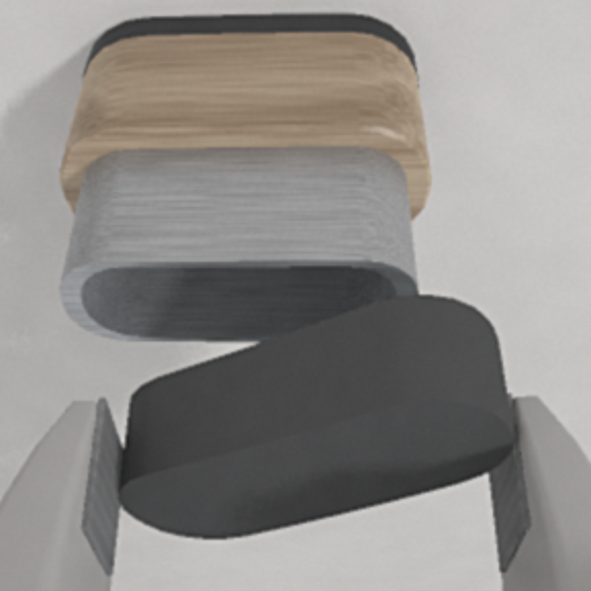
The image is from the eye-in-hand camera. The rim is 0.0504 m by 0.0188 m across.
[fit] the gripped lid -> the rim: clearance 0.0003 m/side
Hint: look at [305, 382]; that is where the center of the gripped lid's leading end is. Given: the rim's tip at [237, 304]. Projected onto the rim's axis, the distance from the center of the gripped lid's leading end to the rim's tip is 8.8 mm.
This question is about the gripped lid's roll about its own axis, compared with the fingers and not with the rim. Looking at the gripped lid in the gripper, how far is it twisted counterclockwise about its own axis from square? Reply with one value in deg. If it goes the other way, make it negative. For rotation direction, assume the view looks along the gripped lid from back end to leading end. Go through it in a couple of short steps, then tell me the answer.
Across its leading end, its midline runs from [148, 429] to [490, 320]
Square in the fingers, that would run from [109, 381] to [500, 377]
So it's rolled about 30° counterclockwise
So: 30
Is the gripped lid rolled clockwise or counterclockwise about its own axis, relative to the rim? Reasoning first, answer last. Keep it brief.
Across its leading end, its midline runs from [148, 429] to [490, 320]
Matched to the rim, that would run from [109, 381] to [500, 377]
So it's rolled about 30° counterclockwise
So: Counterclockwise
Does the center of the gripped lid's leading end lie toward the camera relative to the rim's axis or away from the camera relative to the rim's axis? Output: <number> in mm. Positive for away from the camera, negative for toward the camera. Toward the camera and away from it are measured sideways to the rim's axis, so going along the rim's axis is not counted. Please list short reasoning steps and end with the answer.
Leading end at [305, 382], rim at [237, 304]
Gap along the axis ≈ 8.8 mm
Pushed straight on, it lands at [305, 330]
Its miss has a component of 25.2 px away from the camera
Scale that way ≈ 4.12 px/mm
Offset = 25.2 / 4.12 = 6.1 mm
So: 6.1
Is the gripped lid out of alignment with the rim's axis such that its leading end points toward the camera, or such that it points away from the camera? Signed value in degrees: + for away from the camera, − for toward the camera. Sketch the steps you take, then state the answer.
If it were straight, the gripped lid would be seen about 58° from end-on
It's seen about 58° from end-on
Its back end leans 58 - 58 = 0°
So: 0
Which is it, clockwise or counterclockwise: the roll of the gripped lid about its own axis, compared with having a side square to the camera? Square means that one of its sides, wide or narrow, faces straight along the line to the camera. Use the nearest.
Counterclockwise
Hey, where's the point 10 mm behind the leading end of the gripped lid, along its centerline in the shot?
[305, 445]
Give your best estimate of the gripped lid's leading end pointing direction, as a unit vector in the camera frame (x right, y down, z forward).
[0.02, -0.72, 0.70]
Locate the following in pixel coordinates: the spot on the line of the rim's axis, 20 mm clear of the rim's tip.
[231, 430]
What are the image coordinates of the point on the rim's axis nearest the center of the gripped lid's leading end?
[235, 356]
